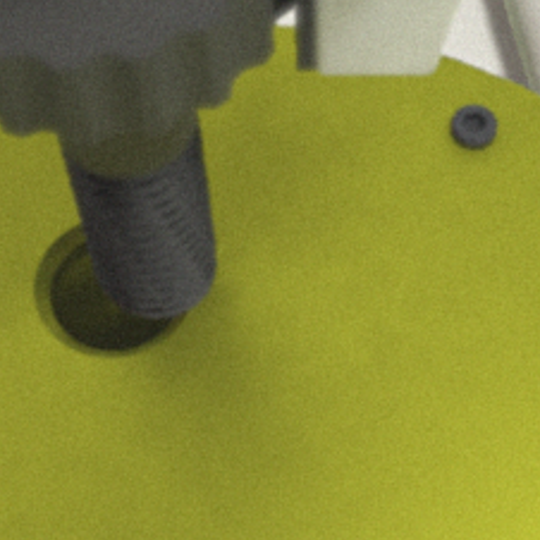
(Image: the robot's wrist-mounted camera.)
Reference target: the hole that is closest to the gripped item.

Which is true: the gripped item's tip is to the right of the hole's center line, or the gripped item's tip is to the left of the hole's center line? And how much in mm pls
right, 4.5 mm
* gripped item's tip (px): (157, 266)
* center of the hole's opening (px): (114, 285)
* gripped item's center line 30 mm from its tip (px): (118, 78)
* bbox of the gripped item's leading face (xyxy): [98, 215, 216, 319]
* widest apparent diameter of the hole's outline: 135 px
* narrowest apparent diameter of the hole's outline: 118 px
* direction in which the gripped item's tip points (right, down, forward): [0.00, 0.35, 0.94]
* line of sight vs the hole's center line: 29°
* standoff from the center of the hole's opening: 2.4 mm
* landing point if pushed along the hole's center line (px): (160, 278)
